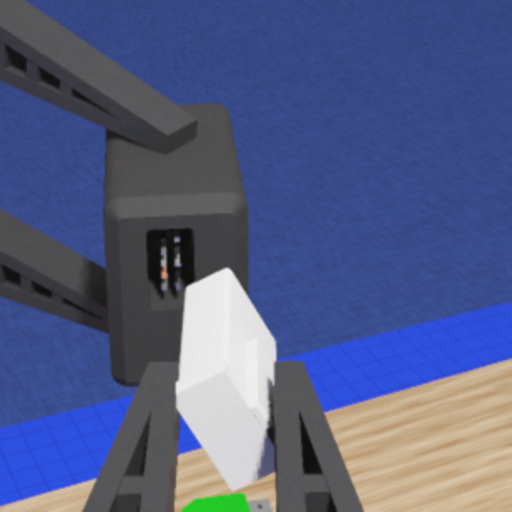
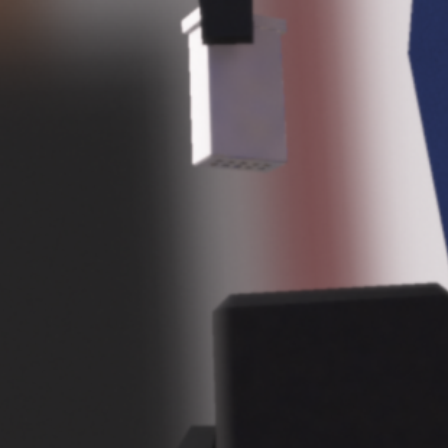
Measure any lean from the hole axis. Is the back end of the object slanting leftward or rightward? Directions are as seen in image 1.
It slants leftward.
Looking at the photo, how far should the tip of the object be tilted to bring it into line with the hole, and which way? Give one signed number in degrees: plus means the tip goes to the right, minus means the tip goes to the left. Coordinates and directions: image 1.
-5°
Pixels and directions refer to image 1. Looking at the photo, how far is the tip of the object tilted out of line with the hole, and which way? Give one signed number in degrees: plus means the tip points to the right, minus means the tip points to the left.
5°
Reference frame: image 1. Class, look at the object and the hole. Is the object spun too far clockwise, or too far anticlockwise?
anticlockwise
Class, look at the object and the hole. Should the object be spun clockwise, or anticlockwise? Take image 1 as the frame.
clockwise
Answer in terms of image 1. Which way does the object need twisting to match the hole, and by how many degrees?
Clockwise, 28°
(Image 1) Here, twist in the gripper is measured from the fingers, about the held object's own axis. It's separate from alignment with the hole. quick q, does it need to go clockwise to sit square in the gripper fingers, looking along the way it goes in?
yes
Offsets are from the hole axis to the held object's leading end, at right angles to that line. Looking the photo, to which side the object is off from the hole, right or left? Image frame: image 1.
Right
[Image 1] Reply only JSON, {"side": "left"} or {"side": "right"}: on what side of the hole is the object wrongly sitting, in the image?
{"side": "right"}
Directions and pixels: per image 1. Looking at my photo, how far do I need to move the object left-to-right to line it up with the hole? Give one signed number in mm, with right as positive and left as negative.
-7 mm
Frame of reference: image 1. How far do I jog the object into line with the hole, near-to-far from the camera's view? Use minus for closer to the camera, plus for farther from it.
+6 mm
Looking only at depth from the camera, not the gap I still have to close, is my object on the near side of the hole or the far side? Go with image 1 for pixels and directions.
It's on the near side.
